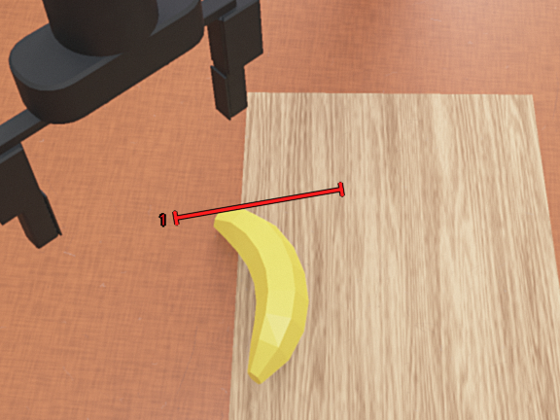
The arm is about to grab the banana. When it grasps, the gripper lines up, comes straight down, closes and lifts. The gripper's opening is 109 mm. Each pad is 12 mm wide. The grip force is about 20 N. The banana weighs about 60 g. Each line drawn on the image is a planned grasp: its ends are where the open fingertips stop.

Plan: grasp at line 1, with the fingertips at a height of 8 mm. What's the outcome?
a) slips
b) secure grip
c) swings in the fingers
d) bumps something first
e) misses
a
